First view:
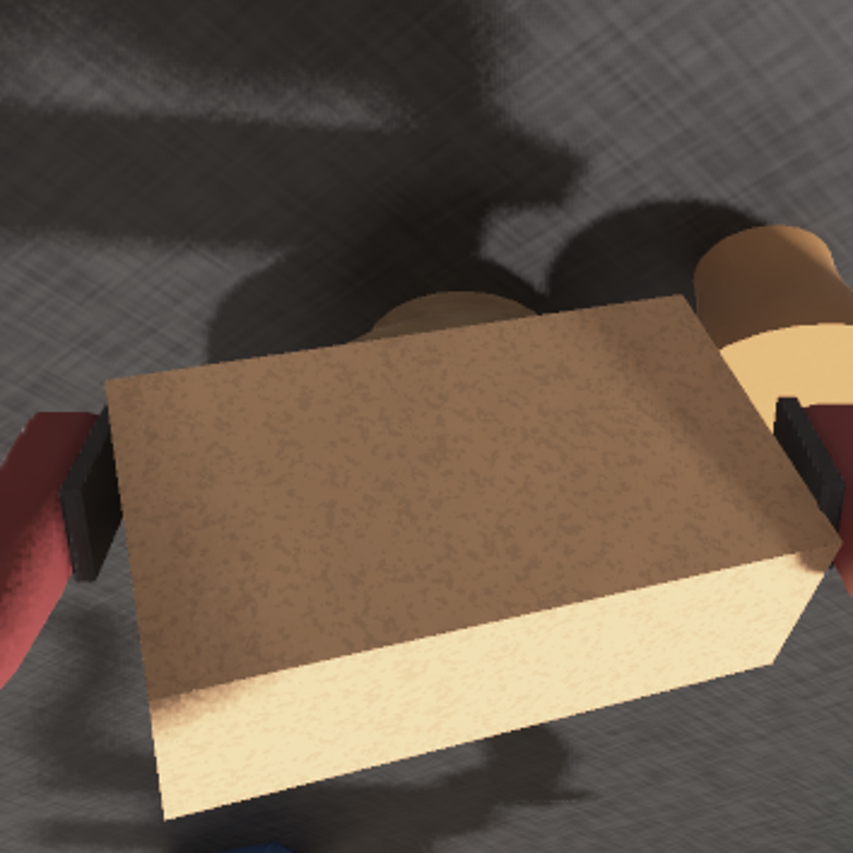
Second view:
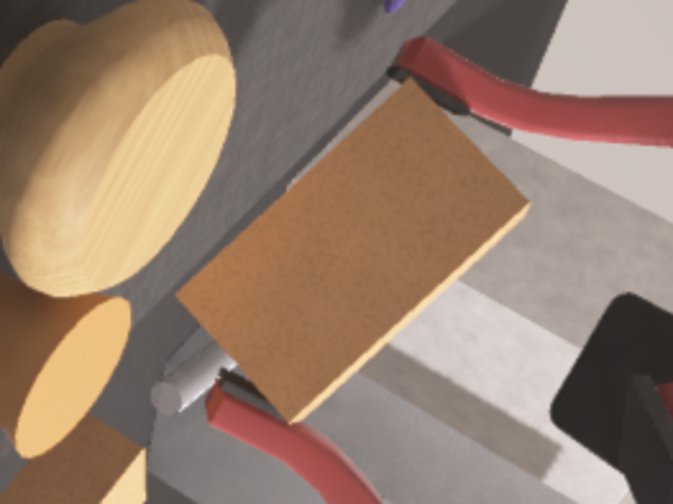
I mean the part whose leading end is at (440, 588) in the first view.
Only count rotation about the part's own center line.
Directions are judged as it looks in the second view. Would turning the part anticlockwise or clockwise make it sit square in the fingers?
Anticlockwise
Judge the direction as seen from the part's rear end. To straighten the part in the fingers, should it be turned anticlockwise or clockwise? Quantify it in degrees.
17° clockwise
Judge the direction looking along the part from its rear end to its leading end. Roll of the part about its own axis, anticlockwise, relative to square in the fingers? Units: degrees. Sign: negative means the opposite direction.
17
